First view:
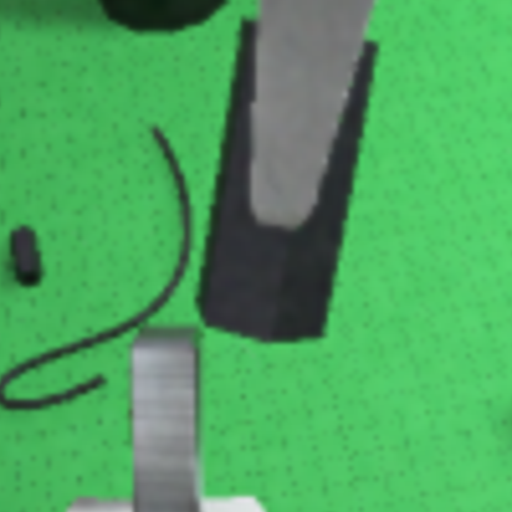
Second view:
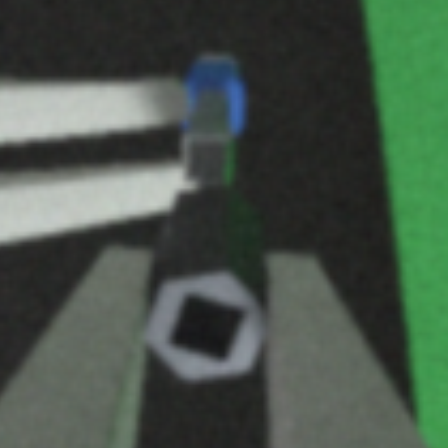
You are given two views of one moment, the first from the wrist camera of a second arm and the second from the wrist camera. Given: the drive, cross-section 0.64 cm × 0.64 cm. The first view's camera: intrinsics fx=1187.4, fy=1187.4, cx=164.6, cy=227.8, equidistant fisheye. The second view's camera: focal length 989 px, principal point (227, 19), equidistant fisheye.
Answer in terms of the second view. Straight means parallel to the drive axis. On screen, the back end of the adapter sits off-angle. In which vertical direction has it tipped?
Down
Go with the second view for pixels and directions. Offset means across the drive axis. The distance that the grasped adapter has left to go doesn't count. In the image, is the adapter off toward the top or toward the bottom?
Bottom
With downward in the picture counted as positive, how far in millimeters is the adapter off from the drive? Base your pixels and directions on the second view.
+9 mm
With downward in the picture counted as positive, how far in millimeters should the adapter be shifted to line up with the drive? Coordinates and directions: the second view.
-9 mm
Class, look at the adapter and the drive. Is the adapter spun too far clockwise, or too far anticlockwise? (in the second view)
clockwise
